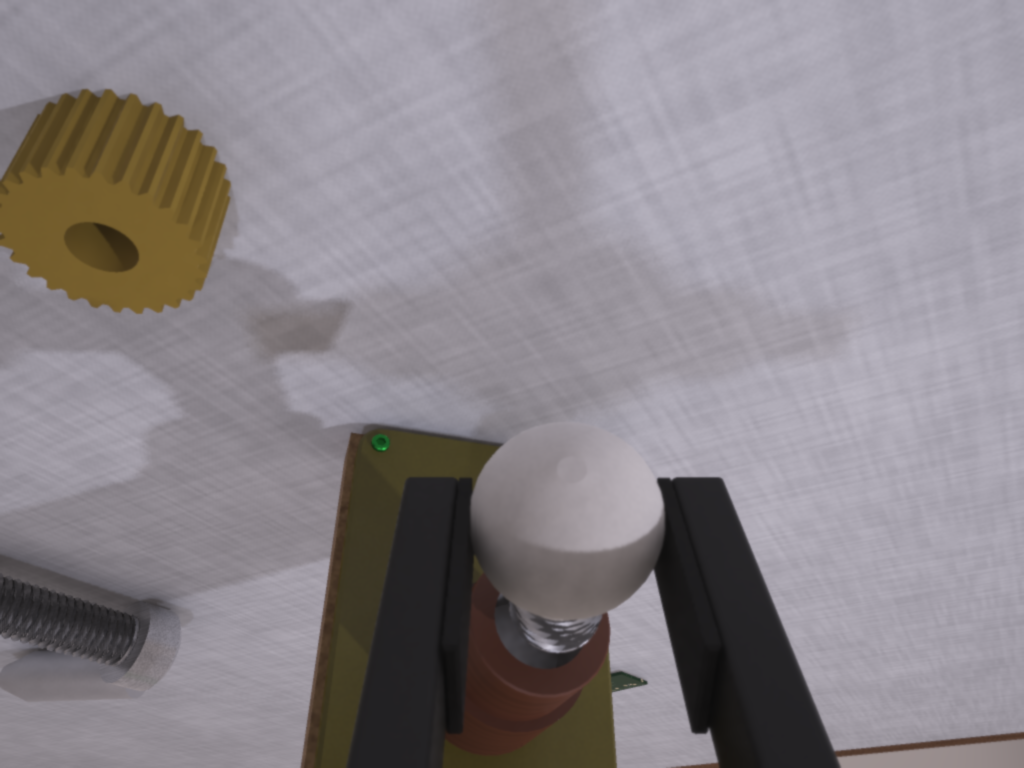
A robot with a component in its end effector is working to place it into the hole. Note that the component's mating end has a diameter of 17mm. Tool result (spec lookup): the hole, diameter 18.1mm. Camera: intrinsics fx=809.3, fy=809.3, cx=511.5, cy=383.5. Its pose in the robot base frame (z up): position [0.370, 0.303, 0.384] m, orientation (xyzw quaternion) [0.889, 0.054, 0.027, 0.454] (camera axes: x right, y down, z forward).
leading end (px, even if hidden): [555, 608]
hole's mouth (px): [541, 619]
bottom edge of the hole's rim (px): [542, 668]
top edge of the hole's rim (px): [540, 573]
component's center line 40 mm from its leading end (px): [568, 503]
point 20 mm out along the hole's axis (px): [577, 579]
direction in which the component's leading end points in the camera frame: [0.00, 0.60, 0.80]
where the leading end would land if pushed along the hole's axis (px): [545, 620]
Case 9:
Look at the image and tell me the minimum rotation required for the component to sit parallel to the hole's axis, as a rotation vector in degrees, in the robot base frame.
[1, 0, -16]
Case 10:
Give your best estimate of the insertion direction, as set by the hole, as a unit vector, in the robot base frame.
[-0.16, -0.99, 0.00]
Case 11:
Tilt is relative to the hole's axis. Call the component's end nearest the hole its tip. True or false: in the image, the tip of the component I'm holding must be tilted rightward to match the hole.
False
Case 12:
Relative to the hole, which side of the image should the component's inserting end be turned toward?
Left
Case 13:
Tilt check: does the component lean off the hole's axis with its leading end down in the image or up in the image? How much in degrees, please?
down, 1°
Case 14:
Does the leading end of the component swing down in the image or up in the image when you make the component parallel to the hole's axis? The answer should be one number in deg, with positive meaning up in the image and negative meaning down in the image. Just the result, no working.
1
